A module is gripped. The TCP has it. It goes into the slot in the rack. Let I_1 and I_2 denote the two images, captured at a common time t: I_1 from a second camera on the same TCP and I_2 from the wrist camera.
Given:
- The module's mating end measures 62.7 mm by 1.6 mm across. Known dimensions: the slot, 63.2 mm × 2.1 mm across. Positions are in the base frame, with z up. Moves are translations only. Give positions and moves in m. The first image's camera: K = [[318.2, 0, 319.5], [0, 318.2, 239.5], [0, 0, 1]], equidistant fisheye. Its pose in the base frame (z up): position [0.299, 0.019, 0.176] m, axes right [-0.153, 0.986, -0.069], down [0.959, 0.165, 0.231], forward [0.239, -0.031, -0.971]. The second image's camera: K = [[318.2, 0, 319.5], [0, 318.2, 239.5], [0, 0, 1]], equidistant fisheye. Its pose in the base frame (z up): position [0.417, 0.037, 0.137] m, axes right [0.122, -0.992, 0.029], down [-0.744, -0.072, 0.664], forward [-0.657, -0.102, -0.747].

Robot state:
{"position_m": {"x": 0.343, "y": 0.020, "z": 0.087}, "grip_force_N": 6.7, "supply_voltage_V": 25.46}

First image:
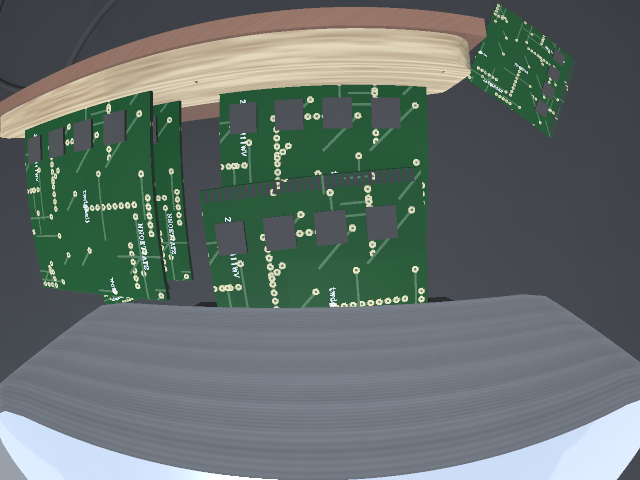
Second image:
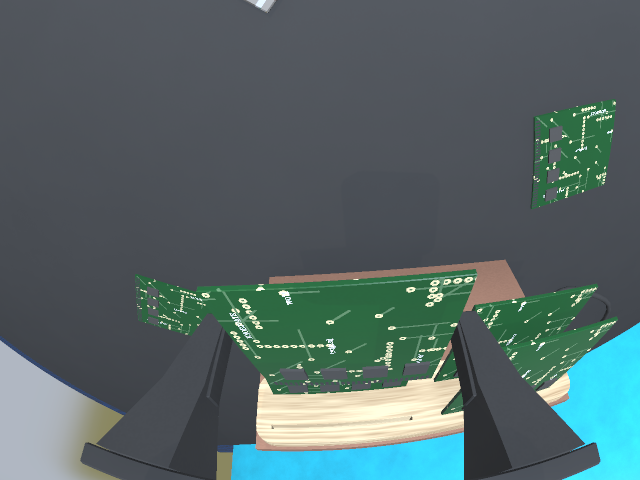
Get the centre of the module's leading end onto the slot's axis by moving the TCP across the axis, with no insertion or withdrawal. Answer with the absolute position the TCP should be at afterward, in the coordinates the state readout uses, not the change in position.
{"x": 0.342, "y": 0.024, "z": 0.097}

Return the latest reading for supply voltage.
25.46 V
